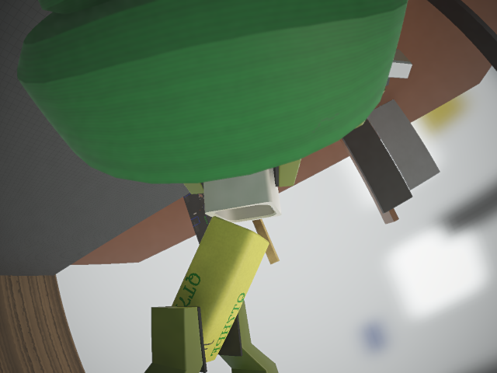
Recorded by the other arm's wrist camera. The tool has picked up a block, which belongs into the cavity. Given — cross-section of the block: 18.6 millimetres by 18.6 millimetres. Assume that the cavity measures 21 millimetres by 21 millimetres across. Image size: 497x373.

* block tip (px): [242, 229]
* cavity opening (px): [246, 214]
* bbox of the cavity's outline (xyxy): [211, 203, 276, 222]
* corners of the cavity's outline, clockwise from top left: [211, 213], [266, 203], [276, 215], [229, 222]
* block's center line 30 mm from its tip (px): [208, 302]
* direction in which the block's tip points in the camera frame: [0.40, -0.88, 0.25]
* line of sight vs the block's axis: 85°
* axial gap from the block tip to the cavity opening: 7 mm
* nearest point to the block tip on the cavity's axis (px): [247, 231]
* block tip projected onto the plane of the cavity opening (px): [240, 211]
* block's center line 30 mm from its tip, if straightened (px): [250, 311]
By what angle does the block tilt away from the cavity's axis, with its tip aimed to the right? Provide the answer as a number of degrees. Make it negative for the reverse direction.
+30
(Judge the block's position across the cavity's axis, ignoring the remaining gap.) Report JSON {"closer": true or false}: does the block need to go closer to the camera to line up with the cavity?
{"closer": false}
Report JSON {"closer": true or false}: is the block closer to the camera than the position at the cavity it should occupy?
{"closer": true}
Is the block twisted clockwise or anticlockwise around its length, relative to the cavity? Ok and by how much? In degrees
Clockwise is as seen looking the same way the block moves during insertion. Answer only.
anticlockwise, 9°
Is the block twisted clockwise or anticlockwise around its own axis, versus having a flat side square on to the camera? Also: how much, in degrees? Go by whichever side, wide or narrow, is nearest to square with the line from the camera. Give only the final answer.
anticlockwise, 29°
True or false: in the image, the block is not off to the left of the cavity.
False
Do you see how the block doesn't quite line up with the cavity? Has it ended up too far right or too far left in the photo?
It's ended up too far left.
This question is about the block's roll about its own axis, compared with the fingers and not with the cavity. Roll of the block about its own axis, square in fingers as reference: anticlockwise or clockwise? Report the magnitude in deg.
clockwise, 3°
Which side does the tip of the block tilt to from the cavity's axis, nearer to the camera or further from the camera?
nearer
